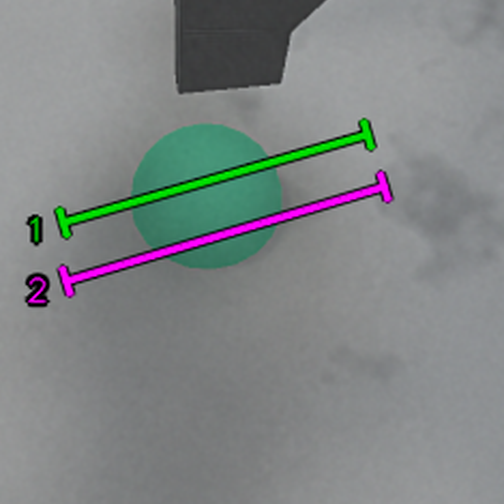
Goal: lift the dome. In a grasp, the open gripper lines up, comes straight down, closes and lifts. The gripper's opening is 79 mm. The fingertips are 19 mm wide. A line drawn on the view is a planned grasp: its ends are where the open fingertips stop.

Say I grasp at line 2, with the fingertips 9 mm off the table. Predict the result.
It slips out of the fingers as they lift.
